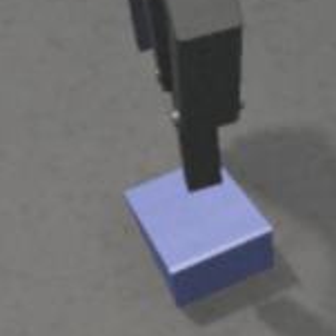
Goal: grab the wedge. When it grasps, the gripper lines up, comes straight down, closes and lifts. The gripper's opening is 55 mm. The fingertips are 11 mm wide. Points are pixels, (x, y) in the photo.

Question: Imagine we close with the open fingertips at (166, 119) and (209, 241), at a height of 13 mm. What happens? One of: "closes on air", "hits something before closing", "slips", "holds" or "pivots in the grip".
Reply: hits something before closing
